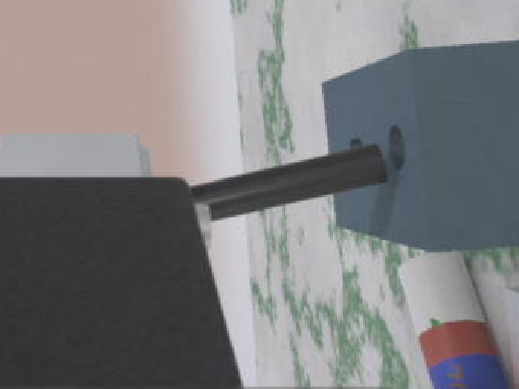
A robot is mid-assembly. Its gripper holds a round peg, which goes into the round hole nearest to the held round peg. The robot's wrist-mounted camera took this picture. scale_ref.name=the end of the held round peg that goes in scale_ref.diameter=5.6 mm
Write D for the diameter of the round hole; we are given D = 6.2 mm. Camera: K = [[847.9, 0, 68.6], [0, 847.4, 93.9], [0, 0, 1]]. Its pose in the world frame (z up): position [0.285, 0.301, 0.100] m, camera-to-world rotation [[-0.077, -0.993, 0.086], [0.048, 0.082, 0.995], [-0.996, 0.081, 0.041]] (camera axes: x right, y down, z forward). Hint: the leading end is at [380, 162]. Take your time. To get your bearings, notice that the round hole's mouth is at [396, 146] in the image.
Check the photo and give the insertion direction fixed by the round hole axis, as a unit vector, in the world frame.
[0.00, 0.00, -1.00]
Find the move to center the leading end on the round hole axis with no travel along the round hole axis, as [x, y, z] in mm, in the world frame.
[2.0, -1.6, 0.0]
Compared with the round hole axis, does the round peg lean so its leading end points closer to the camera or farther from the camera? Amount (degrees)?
closer, 6°
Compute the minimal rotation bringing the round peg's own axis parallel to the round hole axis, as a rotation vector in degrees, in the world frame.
[6, 9, 0]
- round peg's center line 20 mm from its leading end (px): [239, 195]
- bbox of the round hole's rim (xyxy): [389, 124, 404, 169]
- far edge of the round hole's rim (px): [389, 147]
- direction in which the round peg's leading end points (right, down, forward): [0.96, -0.24, -0.12]
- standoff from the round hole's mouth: 1.9 mm
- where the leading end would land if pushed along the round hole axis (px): [394, 161]
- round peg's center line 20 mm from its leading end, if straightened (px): [237, 173]
